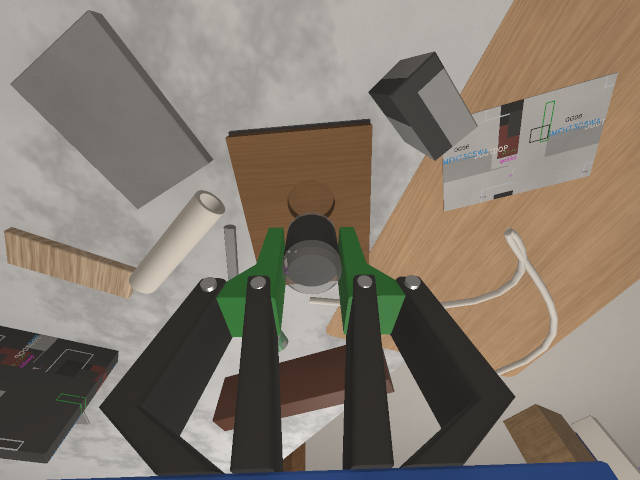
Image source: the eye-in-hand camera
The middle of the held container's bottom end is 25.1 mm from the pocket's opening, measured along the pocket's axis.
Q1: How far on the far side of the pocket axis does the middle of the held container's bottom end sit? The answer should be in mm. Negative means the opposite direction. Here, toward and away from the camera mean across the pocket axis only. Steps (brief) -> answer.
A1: Leading end at (311, 231), pocket at (311, 202)
Gap along the axis ≈ 25.1 mm
Pushed straight in, it lands at (311, 209)
Its miss has a component of 6.8 px away from the camera
Scale that way ≈ 1.64 px/mm
Offset = 6.8 / 1.64 = 4.1 mm
So: 4.1
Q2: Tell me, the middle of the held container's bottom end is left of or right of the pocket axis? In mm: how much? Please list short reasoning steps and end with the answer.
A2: Leading end at (311, 231), pocket at (311, 202)
Gap along the axis ≈ 25.1 mm
Pushed straight in, it lands at (311, 209)
Its miss has a component of 0.3 px right
Scale that way ≈ 1.78 px/mm
Offset = 0.3 / 1.78 = 0.2 mm
So: Right, 0.2 mm
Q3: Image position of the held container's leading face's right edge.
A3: (330, 231)
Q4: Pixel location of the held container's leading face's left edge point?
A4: (292, 231)
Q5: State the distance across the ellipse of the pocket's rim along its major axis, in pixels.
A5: 48 px
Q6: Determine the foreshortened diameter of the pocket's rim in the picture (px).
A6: 44 px
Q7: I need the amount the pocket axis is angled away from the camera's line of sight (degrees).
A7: 23°
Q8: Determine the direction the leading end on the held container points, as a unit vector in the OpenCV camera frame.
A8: [-0.03, -0.52, 0.86]
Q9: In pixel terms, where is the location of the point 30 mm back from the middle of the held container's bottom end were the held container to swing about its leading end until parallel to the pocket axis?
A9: (311, 269)
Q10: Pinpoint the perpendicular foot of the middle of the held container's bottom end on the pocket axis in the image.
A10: (311, 223)
